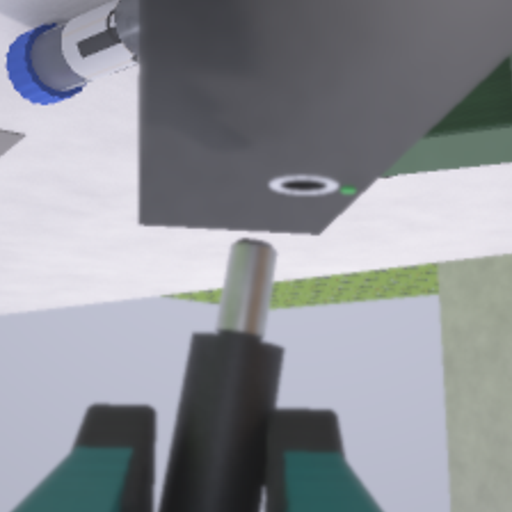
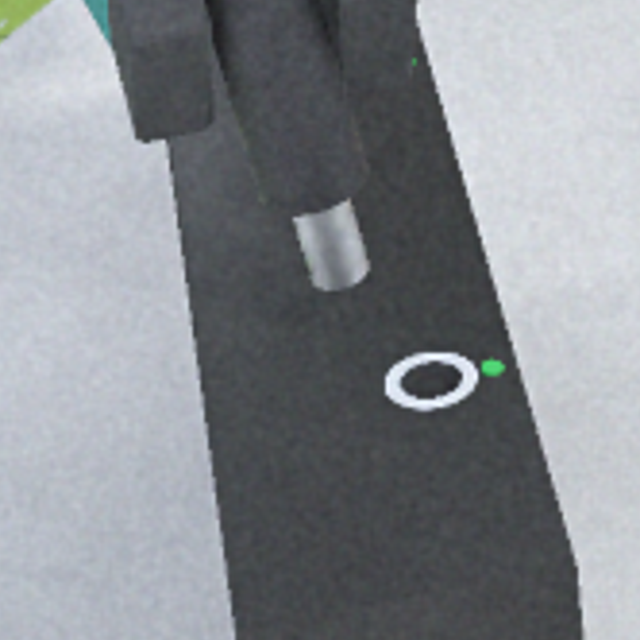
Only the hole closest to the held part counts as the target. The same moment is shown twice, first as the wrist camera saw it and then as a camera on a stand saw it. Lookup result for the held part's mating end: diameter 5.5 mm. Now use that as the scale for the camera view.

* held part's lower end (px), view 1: [255, 242]
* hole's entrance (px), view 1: [303, 185]
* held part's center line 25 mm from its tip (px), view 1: [214, 482]
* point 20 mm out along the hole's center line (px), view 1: [302, 350]
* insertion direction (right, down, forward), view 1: [0.02, -0.92, 0.39]
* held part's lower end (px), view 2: [342, 279]
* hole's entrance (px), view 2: [431, 380]
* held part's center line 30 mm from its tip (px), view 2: [263, 9]
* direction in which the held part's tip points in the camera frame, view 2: [0.20, 0.88, 0.43]
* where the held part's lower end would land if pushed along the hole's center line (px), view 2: [352, 357]
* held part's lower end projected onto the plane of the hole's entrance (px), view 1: [257, 169]

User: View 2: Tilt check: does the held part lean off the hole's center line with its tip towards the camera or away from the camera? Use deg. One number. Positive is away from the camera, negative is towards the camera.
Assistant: +0.3

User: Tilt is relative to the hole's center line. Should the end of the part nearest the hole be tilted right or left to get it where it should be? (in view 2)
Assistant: left

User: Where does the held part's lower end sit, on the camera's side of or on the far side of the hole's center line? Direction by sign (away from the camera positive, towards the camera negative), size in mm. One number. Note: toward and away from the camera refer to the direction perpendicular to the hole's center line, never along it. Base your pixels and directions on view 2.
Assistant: +5.5

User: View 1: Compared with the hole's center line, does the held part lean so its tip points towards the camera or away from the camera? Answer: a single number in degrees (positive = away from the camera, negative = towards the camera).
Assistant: +1.4

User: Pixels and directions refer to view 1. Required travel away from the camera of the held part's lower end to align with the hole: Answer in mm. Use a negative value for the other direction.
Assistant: +6.9
